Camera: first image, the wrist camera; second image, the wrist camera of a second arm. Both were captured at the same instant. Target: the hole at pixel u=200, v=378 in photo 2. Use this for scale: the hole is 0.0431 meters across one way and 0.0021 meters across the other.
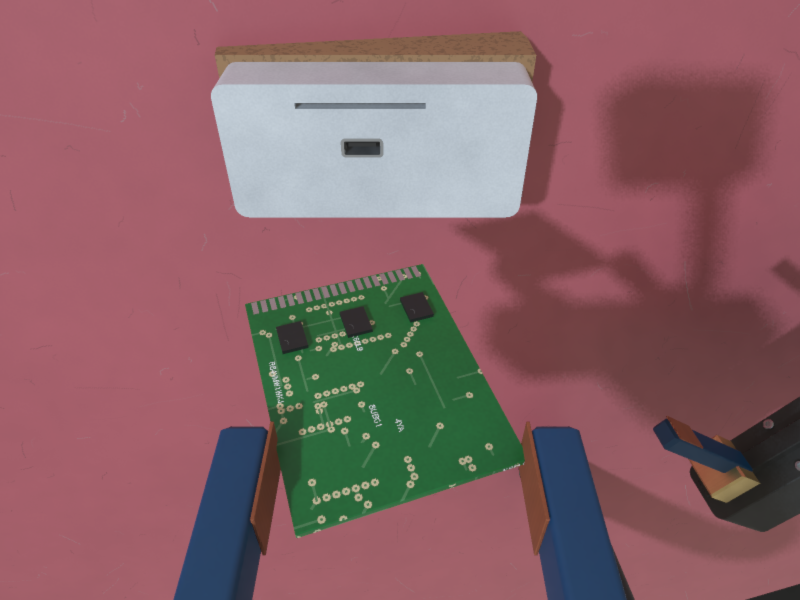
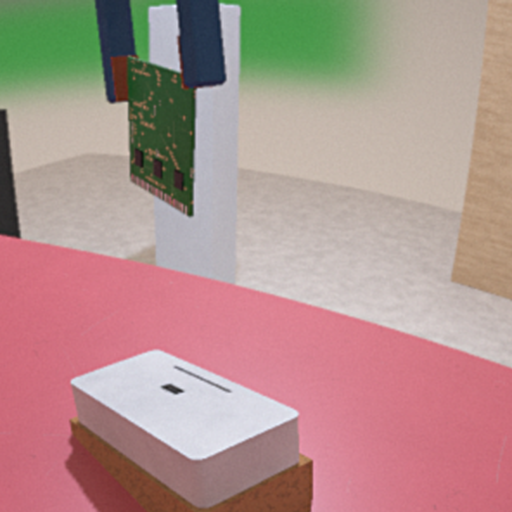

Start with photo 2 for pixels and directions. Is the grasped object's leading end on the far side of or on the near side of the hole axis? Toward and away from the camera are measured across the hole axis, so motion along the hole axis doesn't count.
Near side

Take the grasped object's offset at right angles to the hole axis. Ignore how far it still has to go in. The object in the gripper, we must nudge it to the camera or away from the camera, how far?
Away from the camera, 3.3 mm.

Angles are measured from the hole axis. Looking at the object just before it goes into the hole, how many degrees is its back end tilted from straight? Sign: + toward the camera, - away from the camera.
+19°

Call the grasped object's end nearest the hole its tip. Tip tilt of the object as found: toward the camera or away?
As found, the tip is tilted 19° away from the camera.

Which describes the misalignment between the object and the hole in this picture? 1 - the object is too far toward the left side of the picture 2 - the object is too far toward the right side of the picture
1

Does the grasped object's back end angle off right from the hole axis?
Yes

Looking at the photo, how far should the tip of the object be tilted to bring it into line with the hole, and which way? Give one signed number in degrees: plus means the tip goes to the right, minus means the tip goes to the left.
6°
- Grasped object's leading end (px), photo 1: (337, 285)
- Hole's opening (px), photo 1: (360, 105)
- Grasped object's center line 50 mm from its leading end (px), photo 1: (409, 474)
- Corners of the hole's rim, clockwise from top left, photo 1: (294, 102), (425, 102), (425, 109), (295, 109)
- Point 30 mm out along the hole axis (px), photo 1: (354, 148)
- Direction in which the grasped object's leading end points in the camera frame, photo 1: [-0.33, -0.69, 0.65]
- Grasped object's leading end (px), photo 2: (159, 197)
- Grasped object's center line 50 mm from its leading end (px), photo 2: (159, 77)
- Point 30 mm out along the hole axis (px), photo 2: (193, 314)
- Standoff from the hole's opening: 81.3 mm
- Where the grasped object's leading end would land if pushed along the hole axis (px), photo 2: (182, 383)
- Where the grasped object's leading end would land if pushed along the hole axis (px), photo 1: (356, 130)
